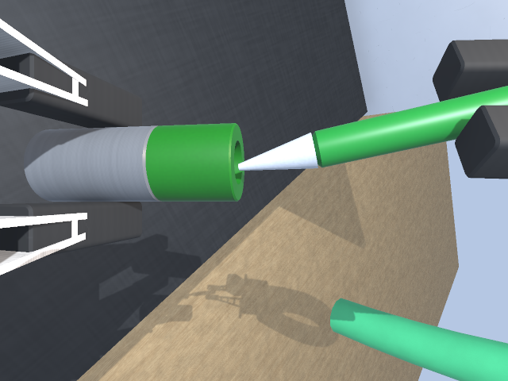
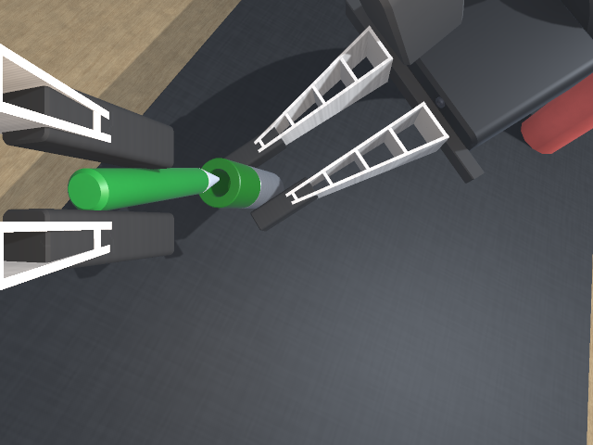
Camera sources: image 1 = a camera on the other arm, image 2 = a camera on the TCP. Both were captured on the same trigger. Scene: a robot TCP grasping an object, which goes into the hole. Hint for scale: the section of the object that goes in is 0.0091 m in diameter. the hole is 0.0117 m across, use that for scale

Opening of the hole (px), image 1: (238, 162)
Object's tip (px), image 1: (239, 167)
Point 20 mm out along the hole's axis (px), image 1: (315, 161)
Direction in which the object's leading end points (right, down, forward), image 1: [-0.96, 0.20, 0.19]
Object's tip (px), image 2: (217, 179)
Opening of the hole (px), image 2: (217, 182)
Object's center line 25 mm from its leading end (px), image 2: (191, 181)
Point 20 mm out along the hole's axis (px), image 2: (189, 178)
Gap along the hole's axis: 0 mm
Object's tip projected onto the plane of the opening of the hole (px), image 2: (217, 179)
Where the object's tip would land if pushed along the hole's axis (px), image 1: (237, 167)
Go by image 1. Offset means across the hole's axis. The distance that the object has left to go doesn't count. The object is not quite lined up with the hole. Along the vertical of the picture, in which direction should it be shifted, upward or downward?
Upward
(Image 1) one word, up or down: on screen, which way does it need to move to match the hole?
up
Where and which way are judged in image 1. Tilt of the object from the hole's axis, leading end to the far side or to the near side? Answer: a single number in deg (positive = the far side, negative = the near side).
3
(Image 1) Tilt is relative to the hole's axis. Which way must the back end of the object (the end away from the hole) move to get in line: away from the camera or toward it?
Away from the camera
